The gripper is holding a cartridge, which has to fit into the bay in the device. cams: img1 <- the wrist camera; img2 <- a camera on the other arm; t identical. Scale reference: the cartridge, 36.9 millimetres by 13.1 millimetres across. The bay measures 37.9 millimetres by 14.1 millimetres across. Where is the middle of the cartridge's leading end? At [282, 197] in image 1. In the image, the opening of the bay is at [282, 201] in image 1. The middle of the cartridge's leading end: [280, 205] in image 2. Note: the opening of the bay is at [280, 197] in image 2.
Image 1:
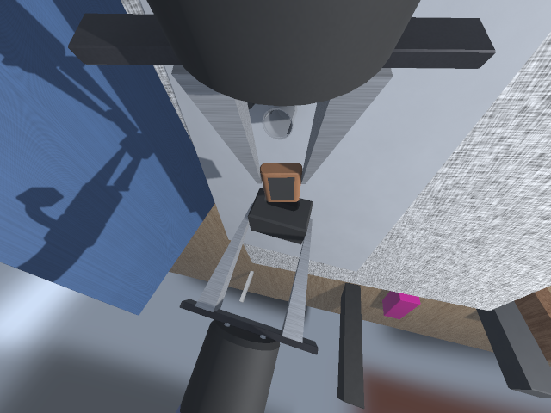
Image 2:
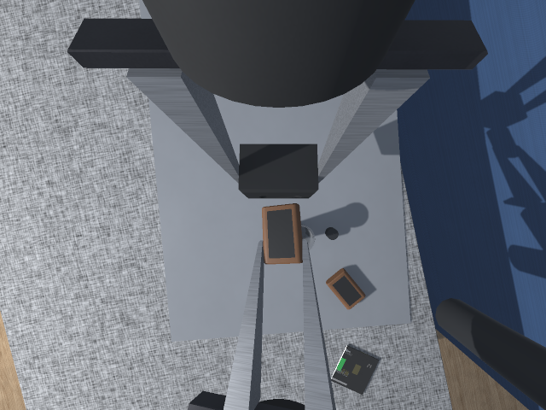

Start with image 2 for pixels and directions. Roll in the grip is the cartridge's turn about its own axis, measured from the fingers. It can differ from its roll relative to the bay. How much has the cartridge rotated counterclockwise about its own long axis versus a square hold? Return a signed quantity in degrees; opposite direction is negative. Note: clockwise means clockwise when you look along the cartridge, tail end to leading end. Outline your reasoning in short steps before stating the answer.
Across its leading end, its midline runs from [263, 207] to [298, 204]
Square in the fingers, that would run from [263, 207] to [298, 204]
So it's rolled about 0°
=> 0
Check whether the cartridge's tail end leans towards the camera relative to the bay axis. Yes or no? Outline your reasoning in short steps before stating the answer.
If it were straight, the cartridge would be seen about 84° from end-on
It's seen about 79° from end-on
Its tail end leans 84 - 79 = 5° towards the camera, so its leading end points away from the camera
=> yes
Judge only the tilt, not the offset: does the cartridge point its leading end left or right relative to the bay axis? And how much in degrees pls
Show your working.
Leading end at [280, 205]
50 mm back along its center line: [283, 260]
If it were straight, that would be at [280, 259]
The difference has a component of 3.4 px right
At about 1.09 px/mm, that's 3.4 / 1.09 = 3.1 mm
Its tail end leans asin(3.1 / 50) = 4° that way, so its leading end points left
=> 4° left
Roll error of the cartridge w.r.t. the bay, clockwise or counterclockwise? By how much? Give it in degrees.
15° counterclockwise
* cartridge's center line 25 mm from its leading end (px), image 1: [281, 185]
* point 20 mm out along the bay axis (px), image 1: [283, 191]
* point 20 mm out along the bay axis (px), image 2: [280, 217]
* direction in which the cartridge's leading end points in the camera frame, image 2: [-0.06, -0.97, 0.23]
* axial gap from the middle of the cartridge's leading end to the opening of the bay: 8.5 mm
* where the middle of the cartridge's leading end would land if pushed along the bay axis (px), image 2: [280, 197]
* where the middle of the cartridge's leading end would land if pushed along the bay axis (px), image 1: [282, 201]
